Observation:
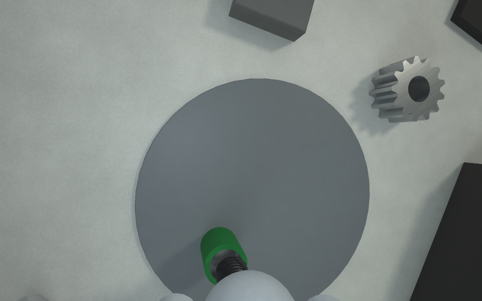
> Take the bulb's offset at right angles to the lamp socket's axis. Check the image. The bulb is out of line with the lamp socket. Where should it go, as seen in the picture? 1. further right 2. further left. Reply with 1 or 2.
2
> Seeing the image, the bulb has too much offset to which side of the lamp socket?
The right
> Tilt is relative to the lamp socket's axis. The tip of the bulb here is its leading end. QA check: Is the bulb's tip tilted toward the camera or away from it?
The tip is tilted 2.5° toward the camera.
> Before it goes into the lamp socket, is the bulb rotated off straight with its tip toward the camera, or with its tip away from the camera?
It's rotated with its tip toward the camera.
